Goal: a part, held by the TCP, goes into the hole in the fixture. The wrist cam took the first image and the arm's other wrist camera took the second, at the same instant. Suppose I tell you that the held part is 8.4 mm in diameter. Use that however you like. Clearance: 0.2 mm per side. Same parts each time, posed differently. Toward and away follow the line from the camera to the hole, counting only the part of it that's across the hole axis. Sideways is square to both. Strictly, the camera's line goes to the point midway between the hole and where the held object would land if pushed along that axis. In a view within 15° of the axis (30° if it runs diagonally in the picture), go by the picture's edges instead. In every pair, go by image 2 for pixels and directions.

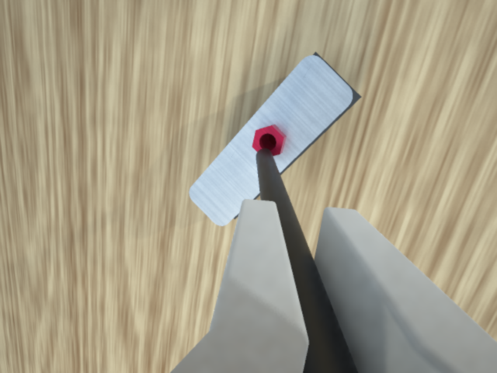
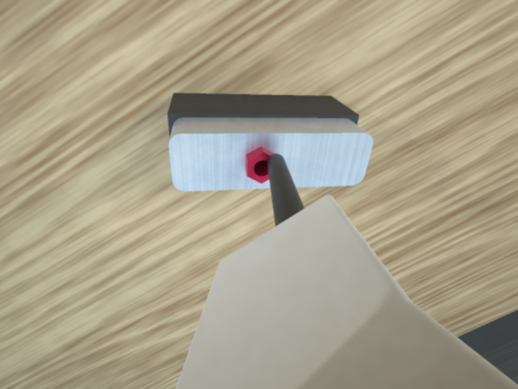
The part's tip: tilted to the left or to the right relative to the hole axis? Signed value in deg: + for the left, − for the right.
-3.2
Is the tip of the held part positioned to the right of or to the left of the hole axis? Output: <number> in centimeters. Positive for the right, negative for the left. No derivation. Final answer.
0.71
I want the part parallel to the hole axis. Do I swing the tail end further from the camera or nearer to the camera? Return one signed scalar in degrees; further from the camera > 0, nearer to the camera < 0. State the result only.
16.7
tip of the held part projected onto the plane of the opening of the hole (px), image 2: (275, 160)

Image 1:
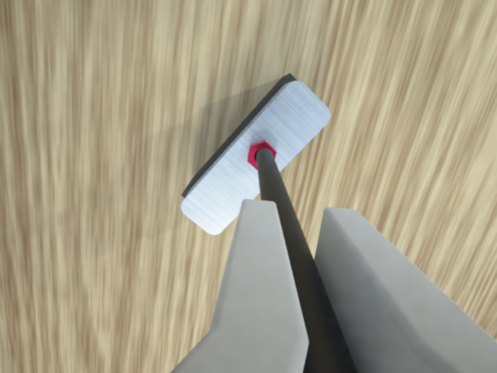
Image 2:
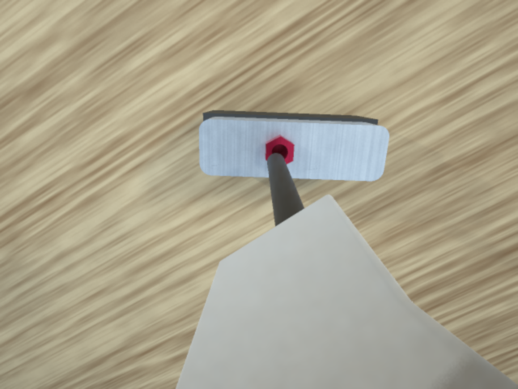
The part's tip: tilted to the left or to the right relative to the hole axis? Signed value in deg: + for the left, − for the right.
0.1
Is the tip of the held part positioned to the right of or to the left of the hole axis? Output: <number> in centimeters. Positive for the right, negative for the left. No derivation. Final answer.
-0.29
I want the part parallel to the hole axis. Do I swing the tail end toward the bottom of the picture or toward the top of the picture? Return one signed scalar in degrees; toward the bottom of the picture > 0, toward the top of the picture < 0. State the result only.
-0.1
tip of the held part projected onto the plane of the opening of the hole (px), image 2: (274, 155)

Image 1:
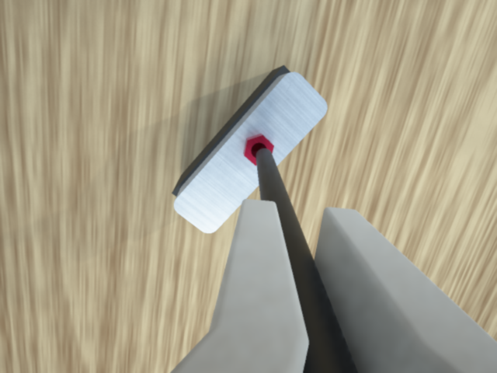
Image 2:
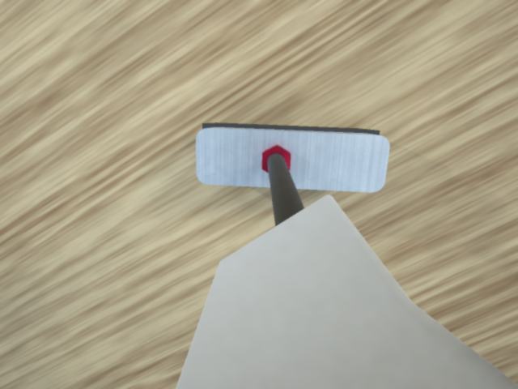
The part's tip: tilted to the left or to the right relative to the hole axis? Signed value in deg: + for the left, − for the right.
2.7
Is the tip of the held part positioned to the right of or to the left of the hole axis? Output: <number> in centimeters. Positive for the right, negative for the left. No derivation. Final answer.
-0.02
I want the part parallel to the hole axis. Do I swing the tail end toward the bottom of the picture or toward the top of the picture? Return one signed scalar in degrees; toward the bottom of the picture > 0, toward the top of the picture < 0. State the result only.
-3.7
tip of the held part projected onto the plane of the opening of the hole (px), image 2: (275, 159)

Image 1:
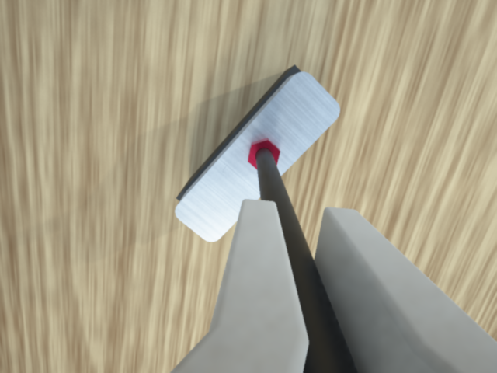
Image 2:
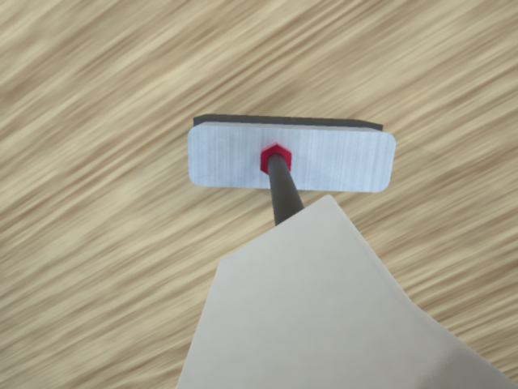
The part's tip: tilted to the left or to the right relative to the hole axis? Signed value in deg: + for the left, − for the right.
0.0
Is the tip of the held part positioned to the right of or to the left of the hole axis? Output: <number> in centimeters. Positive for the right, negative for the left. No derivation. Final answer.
0.00
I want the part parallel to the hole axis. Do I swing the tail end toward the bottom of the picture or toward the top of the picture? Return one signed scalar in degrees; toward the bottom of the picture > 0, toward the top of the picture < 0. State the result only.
0.0
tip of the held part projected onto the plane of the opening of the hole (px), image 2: (275, 162)
